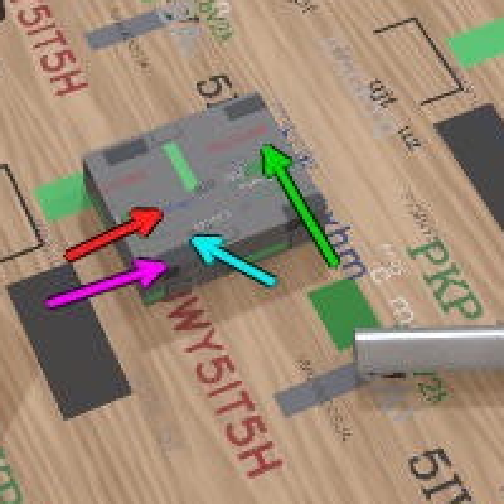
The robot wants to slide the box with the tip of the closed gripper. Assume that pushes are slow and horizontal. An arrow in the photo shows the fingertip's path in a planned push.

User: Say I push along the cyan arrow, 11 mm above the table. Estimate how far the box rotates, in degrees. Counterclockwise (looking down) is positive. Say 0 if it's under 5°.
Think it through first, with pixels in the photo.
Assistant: The push goes from (271, 281) to (196, 241).
In the photo, it goes mostly left.
The center of mass is at (203, 195).
The push's line passes below the center of mass.
Pushing left, below the center of mass, turns it clockwise.
Answer: -20
